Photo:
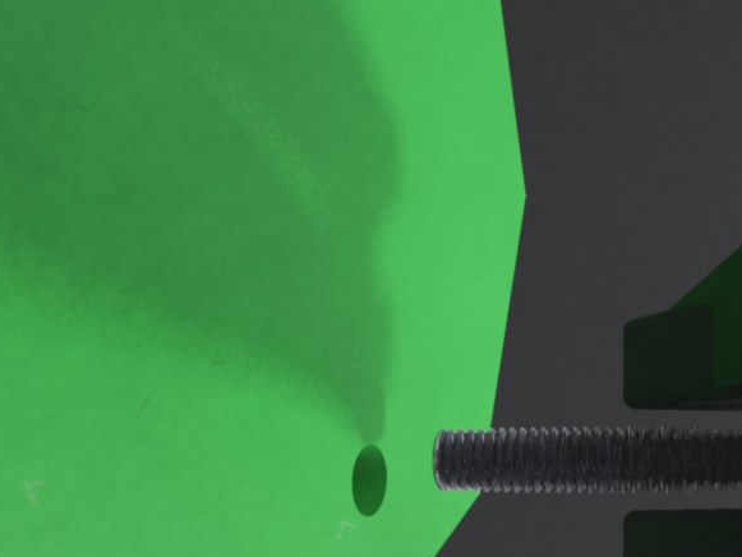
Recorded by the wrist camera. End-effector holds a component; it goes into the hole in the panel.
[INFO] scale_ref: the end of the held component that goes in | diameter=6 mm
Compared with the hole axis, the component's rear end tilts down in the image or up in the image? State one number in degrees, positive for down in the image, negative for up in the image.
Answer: -3
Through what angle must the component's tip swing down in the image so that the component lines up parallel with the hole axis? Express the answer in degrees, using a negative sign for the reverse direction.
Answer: -3
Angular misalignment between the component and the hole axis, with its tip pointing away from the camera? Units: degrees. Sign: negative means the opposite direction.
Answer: -9
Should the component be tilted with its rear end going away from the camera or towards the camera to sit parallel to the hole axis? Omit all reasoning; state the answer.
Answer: Towards
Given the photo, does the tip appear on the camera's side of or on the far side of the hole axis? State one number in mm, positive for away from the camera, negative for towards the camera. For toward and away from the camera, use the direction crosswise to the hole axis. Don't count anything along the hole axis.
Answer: +1.6
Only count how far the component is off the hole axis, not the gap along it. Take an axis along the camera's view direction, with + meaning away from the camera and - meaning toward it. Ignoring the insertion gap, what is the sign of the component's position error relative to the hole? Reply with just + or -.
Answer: +
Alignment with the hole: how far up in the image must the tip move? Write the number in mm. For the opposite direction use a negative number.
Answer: -2.3
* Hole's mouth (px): (369, 480)
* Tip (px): (440, 459)
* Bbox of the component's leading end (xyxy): [431, 428, 449, 490]
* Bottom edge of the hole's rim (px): (368, 516)
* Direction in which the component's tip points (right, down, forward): [-0.96, 0.00, 0.27]
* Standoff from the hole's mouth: 6.5 mm
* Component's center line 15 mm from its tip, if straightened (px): (596, 467)
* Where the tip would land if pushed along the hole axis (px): (379, 457)
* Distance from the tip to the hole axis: 2.8 mm
